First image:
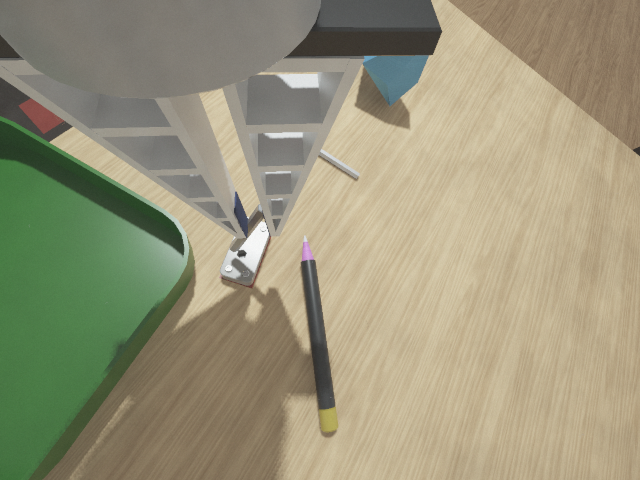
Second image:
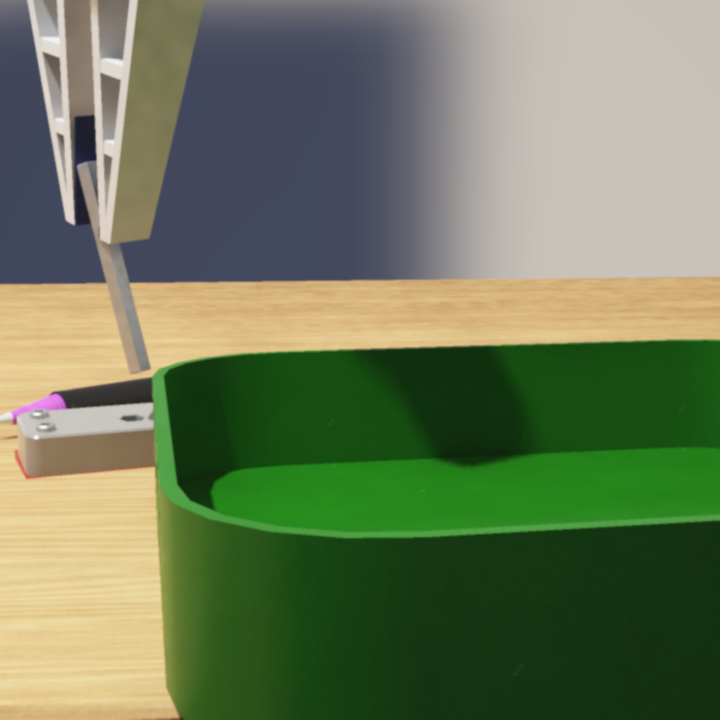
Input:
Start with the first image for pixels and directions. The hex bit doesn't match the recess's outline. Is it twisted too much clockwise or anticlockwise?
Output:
anticlockwise
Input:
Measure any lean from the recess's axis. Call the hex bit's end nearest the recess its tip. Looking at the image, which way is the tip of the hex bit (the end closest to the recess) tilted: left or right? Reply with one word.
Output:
left
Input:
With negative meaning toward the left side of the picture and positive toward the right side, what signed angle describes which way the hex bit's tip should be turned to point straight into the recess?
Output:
+20°
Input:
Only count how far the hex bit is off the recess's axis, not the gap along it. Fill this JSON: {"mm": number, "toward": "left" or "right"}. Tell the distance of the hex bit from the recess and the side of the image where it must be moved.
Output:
{"mm": 4.1, "toward": "right"}
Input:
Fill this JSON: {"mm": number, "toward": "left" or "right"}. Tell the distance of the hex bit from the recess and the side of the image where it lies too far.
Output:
{"mm": 4.1, "toward": "left"}
